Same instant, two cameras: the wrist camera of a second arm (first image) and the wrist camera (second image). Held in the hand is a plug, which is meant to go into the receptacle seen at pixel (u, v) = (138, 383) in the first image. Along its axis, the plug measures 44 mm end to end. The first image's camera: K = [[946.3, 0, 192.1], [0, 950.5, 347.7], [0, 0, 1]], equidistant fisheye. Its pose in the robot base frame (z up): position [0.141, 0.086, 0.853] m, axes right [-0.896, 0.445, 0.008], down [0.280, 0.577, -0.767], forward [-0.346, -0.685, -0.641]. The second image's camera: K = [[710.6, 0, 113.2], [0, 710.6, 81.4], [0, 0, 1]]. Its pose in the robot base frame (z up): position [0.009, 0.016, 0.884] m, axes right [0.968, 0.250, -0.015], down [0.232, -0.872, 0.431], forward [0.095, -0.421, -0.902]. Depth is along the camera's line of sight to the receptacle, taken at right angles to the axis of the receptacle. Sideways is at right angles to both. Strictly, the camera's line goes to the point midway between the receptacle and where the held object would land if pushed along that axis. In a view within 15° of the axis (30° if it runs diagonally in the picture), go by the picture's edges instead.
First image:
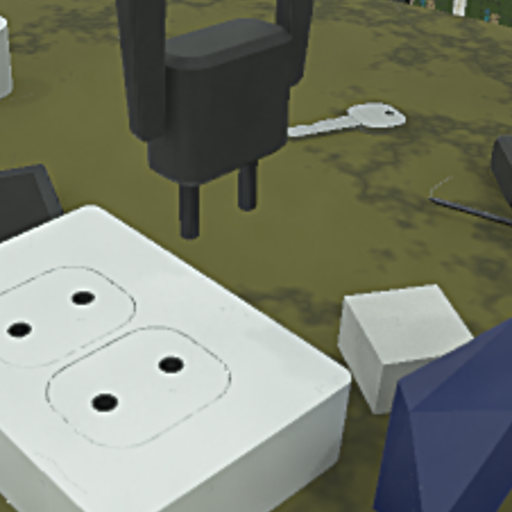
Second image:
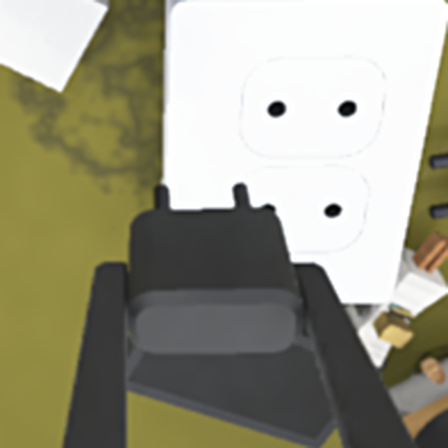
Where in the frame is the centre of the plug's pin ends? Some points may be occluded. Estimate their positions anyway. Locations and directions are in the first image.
(219, 221)
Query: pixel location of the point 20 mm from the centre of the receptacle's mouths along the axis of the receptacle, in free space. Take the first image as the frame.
(135, 311)
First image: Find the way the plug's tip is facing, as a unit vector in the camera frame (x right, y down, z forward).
[0.01, 0.80, 0.59]
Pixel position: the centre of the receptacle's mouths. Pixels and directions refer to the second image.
(312, 109)
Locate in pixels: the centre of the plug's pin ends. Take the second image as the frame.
(200, 188)
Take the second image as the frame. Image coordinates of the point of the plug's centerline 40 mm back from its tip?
(213, 312)
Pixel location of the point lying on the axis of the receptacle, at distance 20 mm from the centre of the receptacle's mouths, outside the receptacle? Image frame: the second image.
(331, 147)
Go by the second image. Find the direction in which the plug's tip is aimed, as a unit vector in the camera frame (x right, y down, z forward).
[0.04, -0.48, 0.88]
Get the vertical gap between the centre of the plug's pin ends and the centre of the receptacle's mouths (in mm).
24 mm
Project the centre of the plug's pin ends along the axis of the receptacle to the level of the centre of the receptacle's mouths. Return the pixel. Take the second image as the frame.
(192, 138)
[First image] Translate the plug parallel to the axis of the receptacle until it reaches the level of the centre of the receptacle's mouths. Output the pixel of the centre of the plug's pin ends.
(216, 306)
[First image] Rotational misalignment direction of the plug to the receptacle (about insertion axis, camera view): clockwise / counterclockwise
counterclockwise
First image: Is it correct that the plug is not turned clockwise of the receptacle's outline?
Yes
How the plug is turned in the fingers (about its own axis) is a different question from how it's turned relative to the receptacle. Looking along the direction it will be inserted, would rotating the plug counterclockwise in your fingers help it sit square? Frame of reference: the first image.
No
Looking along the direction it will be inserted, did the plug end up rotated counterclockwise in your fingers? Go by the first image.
Yes
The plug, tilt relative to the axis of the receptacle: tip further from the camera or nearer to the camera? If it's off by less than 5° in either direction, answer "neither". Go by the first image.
neither
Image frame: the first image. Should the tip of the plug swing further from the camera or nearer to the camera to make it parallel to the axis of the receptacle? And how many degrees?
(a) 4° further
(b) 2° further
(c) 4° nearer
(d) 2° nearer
a
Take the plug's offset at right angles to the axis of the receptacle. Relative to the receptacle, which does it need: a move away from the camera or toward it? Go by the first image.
toward
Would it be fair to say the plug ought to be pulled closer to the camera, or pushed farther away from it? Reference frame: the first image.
pulled
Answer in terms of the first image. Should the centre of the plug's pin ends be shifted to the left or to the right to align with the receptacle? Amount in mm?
left, 18 mm
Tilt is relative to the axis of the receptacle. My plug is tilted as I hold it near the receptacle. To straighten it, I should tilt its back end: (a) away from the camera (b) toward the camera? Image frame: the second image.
b
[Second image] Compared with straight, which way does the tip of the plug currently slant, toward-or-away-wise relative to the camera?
Toward the camera
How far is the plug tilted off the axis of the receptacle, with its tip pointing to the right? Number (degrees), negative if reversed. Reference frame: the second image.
+3
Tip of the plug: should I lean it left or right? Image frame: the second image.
Left.
